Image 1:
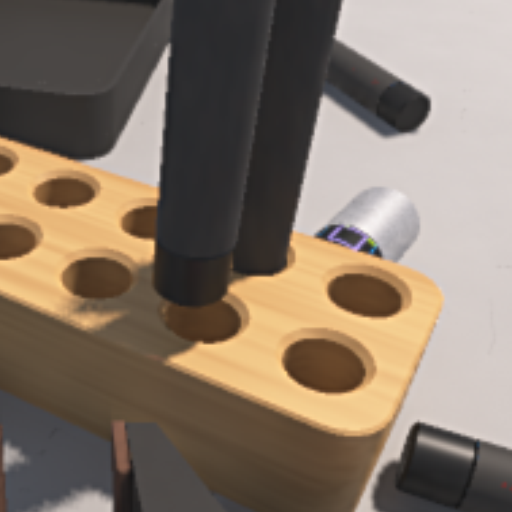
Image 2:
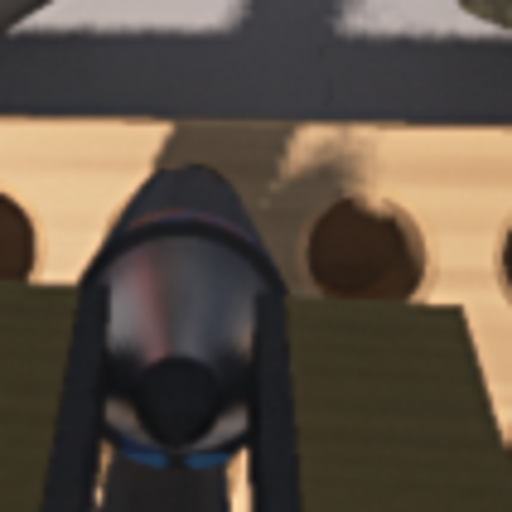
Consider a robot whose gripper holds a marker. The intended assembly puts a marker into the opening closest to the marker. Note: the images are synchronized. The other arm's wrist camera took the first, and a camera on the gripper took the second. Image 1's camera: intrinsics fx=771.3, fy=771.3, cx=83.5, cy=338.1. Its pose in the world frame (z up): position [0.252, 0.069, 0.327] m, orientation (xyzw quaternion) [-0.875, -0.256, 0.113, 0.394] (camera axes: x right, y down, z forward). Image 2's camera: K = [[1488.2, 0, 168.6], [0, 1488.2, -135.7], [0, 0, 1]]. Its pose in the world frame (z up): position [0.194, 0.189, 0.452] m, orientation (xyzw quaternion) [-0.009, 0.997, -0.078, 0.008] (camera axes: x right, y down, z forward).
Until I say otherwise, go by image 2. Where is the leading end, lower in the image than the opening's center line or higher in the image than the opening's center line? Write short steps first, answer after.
Leading end at [185, 223], opening at [171, 252]
Gap along the axis ≈ 11.5 mm
Pushed straight in, it lands at [186, 217]
Its miss has a component of 35.4 px up in the image
Scale that way ≈ 6.28 px/mm
Offset = 35.4 / 6.28 = 5.6 mm
Answer: higher
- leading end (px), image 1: [189, 285]
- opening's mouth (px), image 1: [203, 312]
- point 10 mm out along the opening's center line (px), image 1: [207, 281]
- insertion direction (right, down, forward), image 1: [0.00, 0.75, 0.66]
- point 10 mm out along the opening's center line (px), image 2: [171, 259]
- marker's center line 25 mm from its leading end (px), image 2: [185, 236]
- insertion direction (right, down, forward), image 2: [0.02, 0.16, 0.99]
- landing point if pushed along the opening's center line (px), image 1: [185, 321]
